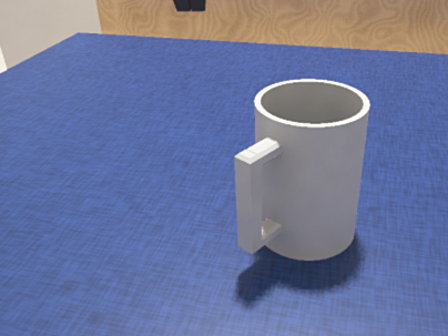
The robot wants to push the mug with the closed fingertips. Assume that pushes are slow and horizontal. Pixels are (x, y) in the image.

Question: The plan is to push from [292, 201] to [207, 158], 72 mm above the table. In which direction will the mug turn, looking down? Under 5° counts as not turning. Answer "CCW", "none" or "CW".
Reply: CW
